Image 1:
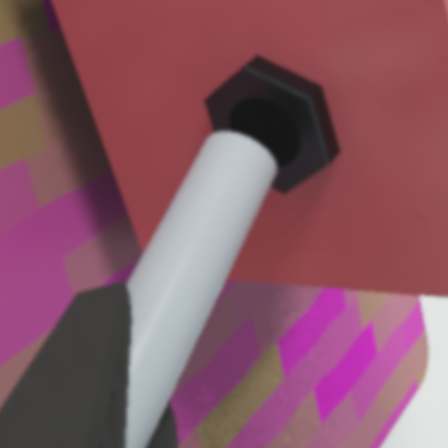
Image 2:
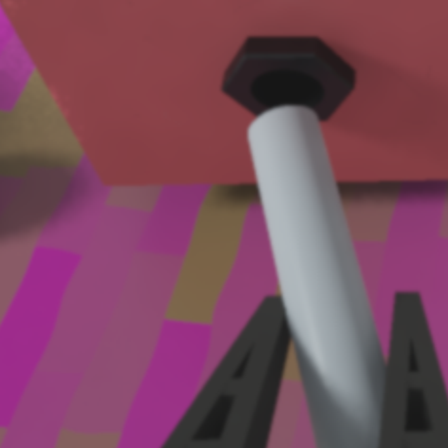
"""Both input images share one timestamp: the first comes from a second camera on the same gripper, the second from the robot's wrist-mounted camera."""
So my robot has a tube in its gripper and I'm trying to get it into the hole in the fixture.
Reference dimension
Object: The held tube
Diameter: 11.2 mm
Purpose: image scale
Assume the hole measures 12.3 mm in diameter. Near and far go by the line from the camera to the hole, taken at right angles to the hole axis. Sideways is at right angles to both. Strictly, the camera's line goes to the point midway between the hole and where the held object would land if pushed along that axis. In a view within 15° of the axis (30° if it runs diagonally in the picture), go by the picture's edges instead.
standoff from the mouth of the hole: 7.2 mm
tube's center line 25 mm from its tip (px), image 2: x=317, y=265
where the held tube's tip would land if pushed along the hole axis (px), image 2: x=288, y=91
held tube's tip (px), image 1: x=240, y=158
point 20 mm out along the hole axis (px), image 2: x=272, y=198
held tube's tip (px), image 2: x=283, y=127
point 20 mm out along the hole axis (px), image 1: x=192, y=206
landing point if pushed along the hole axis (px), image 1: x=264, y=133
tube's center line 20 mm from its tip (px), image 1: x=181, y=273

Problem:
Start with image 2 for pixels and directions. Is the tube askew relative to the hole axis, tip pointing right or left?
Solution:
left

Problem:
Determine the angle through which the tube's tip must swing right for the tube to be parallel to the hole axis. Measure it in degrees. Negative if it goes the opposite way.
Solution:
18
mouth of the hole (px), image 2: x=287, y=91
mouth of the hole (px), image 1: x=264, y=132
